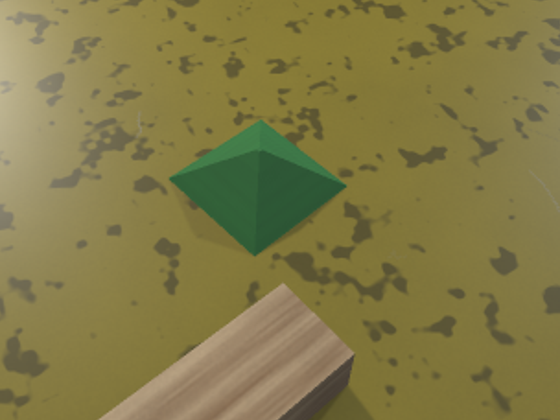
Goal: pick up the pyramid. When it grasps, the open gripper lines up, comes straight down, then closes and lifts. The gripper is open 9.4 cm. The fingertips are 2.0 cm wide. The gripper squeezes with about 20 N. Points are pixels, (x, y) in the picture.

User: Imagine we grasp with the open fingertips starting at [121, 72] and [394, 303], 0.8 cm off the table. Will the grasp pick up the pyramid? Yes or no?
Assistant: No
